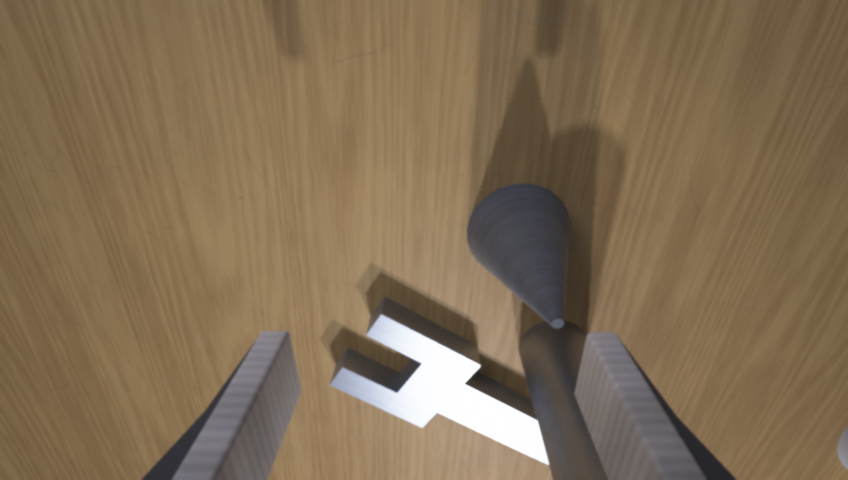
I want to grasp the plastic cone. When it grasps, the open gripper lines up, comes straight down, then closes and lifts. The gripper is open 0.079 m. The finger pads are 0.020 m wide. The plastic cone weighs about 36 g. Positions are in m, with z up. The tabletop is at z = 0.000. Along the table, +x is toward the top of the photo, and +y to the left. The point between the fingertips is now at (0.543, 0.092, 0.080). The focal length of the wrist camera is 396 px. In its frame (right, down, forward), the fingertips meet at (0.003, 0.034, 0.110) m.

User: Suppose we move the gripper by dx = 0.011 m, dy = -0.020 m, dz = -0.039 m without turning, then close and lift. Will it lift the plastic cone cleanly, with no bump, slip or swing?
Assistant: Yes

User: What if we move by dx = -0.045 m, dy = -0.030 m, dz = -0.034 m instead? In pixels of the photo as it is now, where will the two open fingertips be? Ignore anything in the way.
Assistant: (411, 386) and (607, 388)
